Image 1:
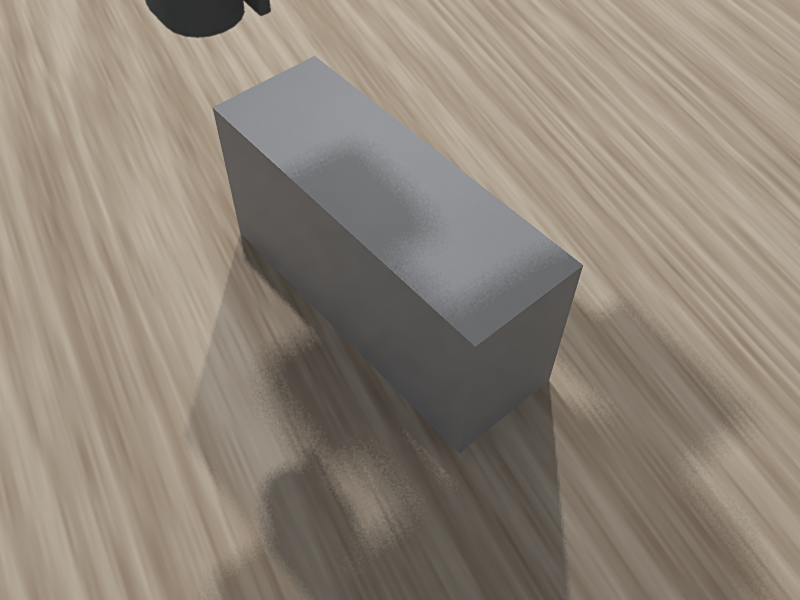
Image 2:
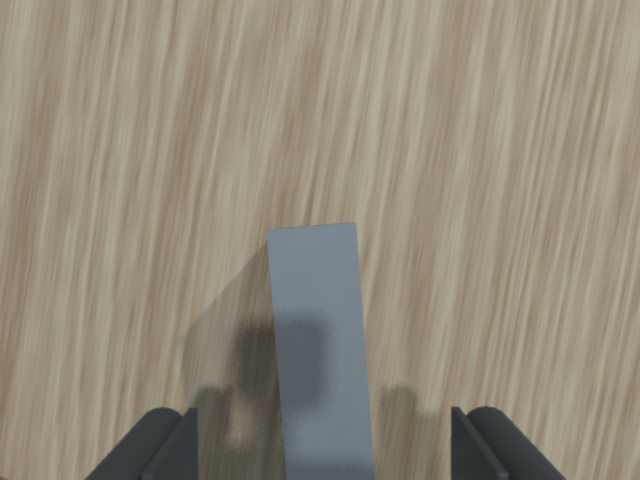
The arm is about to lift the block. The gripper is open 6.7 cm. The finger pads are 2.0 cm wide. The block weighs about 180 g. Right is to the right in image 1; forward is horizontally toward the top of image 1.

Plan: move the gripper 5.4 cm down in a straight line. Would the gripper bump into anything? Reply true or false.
false
